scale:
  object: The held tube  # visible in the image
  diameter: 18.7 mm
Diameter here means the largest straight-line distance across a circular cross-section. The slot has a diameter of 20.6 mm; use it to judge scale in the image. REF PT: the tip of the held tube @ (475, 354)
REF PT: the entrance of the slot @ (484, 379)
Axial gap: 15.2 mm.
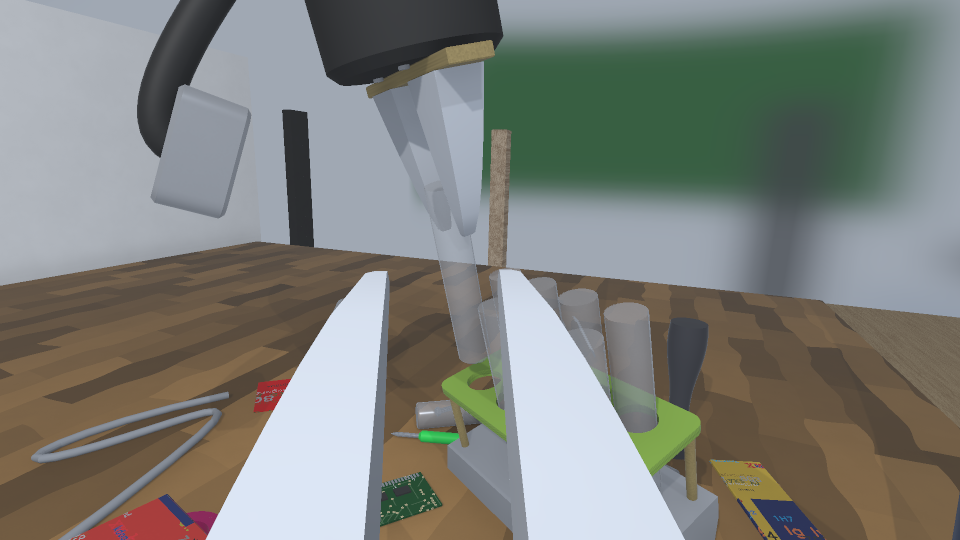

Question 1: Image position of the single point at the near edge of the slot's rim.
(486, 389)
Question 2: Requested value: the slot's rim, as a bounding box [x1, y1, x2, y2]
[467, 369, 501, 390]
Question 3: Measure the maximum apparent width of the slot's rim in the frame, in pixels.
35 px
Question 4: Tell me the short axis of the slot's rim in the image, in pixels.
19 px
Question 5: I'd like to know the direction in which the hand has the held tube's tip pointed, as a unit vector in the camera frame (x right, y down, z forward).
[0.16, 0.88, 0.45]
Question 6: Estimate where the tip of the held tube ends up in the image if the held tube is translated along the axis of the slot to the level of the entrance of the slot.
(480, 376)
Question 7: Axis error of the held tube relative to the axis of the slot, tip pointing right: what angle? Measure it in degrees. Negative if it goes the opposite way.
-2
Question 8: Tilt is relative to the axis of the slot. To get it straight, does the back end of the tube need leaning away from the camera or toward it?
Away from the camera
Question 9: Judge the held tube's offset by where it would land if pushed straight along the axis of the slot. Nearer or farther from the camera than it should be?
farther
